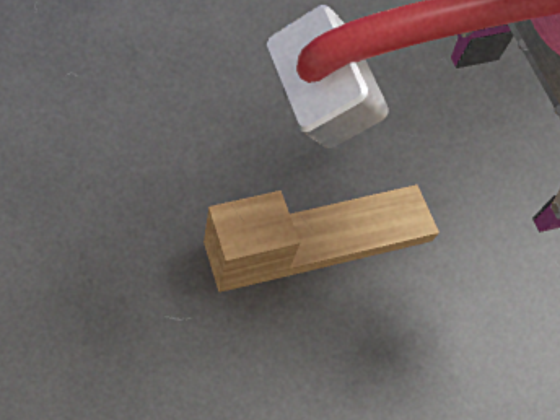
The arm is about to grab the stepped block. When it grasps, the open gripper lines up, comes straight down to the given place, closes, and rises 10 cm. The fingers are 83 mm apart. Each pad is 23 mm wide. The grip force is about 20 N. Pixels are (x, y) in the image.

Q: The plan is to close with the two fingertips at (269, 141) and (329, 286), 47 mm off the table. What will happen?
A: The fingers miss it, and close on air.
